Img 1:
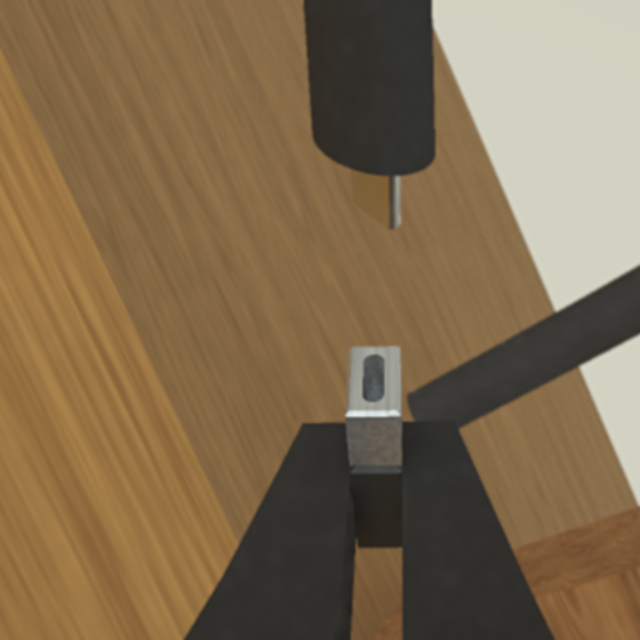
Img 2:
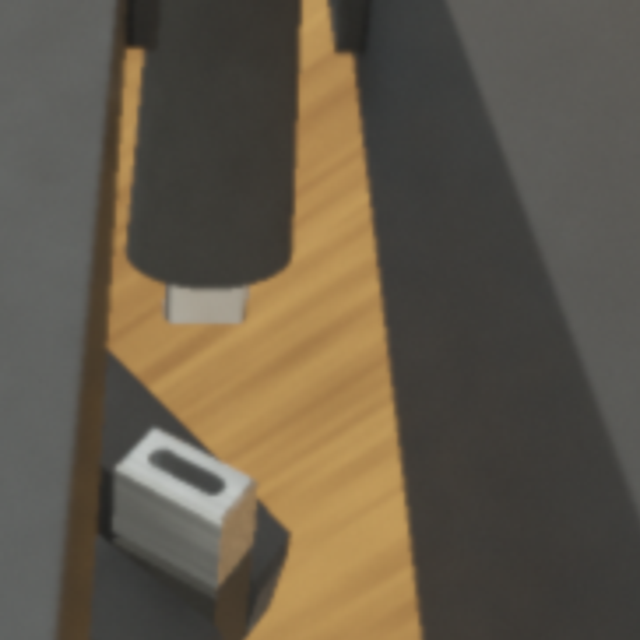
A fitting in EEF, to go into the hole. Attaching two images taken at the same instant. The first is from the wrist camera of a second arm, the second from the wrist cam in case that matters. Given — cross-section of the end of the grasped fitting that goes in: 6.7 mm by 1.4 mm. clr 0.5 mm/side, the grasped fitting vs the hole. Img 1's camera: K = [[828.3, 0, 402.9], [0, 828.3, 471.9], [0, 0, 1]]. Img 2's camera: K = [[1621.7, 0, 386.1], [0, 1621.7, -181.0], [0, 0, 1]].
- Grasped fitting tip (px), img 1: (375, 213)
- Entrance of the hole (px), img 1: (373, 377)
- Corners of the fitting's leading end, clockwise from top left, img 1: (350, 200), (362, 196), (402, 226), (390, 231)
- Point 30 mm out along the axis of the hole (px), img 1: (357, 92)
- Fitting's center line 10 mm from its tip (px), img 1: (371, 103)
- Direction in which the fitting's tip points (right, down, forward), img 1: [0.02, 0.67, 0.74]
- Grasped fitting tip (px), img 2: (205, 318)
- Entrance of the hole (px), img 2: (186, 471)
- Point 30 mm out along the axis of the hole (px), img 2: (203, 188)
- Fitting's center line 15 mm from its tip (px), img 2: (215, 166)
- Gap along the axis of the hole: 18 mm
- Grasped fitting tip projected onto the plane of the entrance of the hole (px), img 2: (194, 486)
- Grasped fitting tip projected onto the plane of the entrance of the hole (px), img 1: (382, 368)
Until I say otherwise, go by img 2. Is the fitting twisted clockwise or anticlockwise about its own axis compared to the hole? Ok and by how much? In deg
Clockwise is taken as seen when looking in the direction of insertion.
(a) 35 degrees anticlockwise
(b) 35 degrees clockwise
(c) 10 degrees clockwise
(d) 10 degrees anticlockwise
a
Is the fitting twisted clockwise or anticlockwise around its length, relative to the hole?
Anticlockwise
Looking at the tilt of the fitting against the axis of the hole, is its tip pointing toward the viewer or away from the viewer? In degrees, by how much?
0 degrees
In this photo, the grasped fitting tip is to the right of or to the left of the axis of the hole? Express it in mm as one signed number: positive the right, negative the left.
1
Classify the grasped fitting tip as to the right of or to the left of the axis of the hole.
Right
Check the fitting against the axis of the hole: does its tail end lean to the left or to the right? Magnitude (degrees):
0 degrees
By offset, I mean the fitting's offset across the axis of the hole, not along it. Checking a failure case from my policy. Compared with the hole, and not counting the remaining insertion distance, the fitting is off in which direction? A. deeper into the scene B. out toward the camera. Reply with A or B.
B
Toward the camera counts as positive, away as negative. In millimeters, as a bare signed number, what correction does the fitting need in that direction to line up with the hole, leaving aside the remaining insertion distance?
-2
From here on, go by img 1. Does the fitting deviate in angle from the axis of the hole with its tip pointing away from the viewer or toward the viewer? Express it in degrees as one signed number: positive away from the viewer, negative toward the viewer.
0
